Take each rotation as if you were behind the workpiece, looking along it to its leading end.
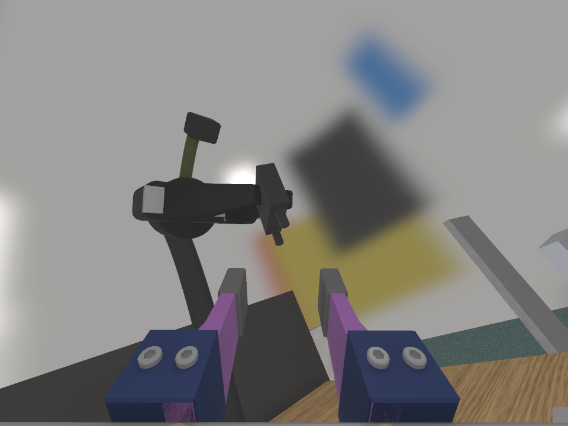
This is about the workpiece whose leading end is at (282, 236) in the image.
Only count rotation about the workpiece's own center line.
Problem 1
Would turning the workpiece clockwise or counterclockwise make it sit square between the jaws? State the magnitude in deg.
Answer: 30.1° counterclockwise
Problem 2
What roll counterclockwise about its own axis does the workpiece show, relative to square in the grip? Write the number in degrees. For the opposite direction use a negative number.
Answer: -30.1
